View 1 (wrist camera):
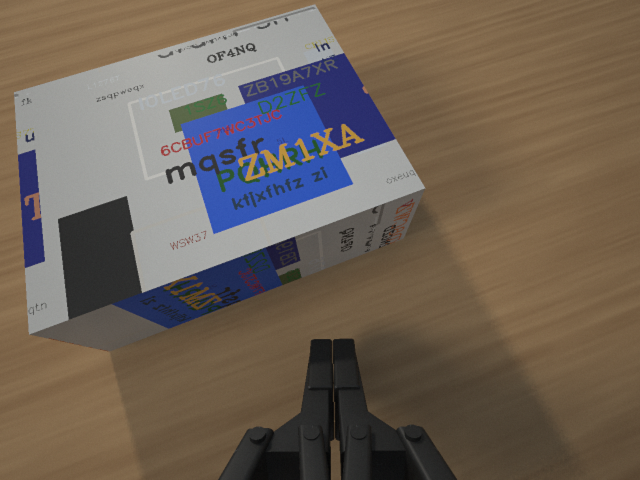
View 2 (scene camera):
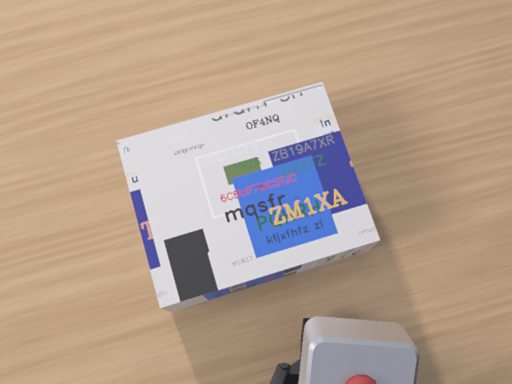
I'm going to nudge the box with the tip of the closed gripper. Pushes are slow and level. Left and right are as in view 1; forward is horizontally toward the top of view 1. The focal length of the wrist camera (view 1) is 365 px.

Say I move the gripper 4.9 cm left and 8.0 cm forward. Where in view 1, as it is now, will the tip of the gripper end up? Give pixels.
[233, 195]

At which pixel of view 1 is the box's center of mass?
[217, 168]

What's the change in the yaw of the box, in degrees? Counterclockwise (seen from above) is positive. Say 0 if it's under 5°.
0

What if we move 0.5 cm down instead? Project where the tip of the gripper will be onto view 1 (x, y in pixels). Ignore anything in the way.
[333, 364]

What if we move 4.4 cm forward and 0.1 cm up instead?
[331, 261]

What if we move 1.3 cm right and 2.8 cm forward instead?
[361, 295]

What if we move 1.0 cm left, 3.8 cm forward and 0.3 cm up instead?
[309, 271]
